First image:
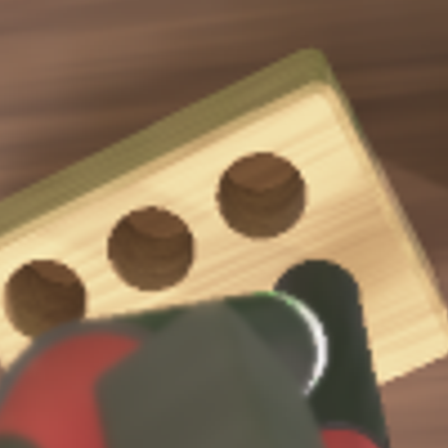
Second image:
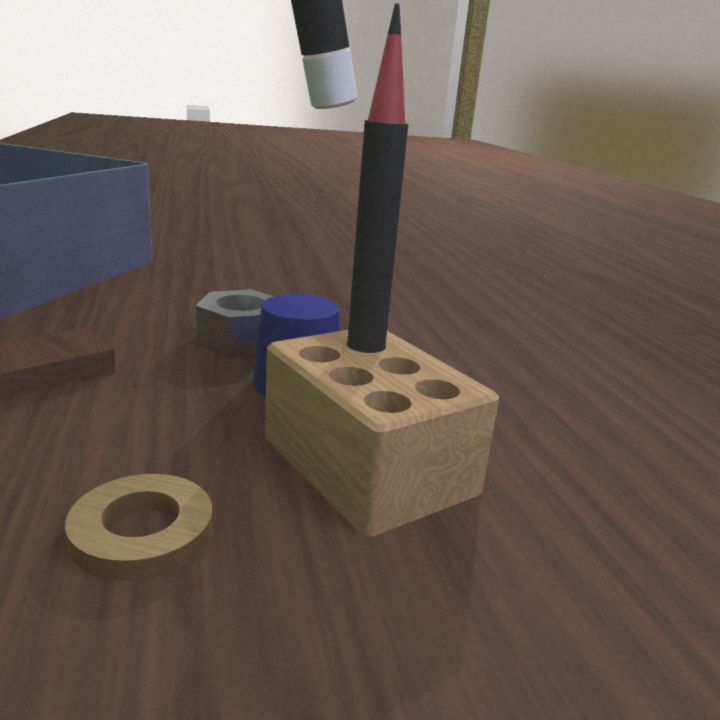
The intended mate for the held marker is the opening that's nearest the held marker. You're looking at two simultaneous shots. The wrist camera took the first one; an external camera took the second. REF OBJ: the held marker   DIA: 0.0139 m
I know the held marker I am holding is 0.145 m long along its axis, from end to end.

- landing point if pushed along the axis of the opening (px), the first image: [261, 196]
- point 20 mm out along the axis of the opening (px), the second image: [323, 298]
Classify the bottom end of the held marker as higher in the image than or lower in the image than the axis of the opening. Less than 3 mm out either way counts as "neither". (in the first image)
neither
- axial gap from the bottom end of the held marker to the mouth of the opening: 80.5 mm
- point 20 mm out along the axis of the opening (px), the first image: [262, 226]
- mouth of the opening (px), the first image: [261, 196]
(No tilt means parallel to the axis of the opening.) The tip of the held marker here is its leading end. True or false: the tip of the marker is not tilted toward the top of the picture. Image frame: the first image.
True
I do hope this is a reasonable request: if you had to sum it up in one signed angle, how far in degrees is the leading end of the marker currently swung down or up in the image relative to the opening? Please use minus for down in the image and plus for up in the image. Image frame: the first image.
-15°
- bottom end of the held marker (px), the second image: [334, 104]
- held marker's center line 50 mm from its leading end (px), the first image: [217, 372]
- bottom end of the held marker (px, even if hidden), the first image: [266, 349]
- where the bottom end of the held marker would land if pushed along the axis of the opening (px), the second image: [319, 353]
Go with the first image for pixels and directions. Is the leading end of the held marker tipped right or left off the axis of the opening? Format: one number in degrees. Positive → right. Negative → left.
7
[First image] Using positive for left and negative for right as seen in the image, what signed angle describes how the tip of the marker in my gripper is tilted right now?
-7°
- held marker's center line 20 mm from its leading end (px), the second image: [321, 29]
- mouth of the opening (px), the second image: [319, 353]
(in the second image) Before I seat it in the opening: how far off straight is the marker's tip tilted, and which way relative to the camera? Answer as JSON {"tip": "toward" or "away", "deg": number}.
{"tip": "away", "deg": 8}
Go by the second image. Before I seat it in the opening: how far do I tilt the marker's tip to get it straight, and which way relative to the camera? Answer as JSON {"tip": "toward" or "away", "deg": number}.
{"tip": "toward", "deg": 8}
